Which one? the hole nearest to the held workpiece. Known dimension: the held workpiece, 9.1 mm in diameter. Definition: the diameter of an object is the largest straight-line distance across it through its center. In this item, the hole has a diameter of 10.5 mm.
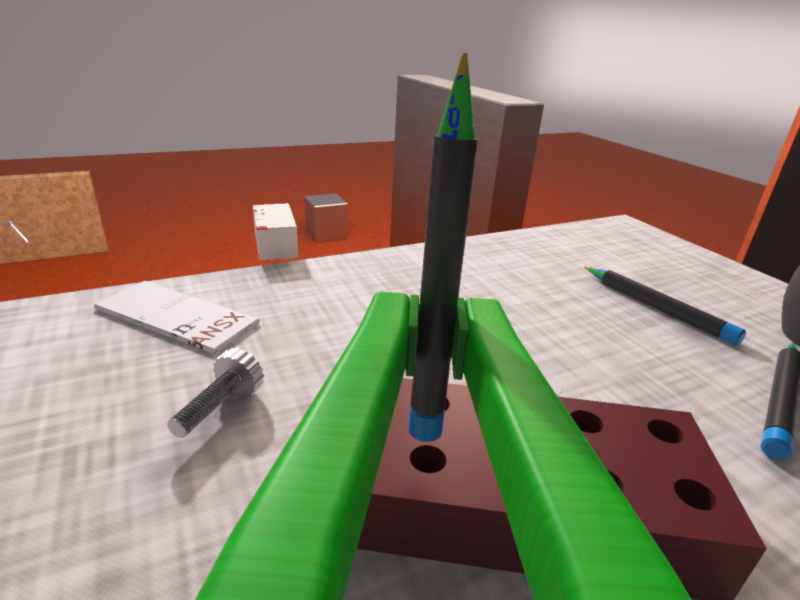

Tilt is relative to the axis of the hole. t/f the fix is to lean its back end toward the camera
true
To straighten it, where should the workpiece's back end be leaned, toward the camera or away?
It should be leaned toward the camera.
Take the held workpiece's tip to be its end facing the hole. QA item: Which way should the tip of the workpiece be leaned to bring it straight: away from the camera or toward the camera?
The tip should be leaned 5° away from the camera.
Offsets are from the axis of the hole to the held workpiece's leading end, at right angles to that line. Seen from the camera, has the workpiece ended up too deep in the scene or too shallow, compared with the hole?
Too shallow
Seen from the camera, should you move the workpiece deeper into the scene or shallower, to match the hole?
Deeper
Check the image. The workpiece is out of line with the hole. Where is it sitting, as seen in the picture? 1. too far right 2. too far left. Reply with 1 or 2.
2
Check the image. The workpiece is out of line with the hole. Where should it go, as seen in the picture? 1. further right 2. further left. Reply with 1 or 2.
1
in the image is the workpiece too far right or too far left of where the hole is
too far left
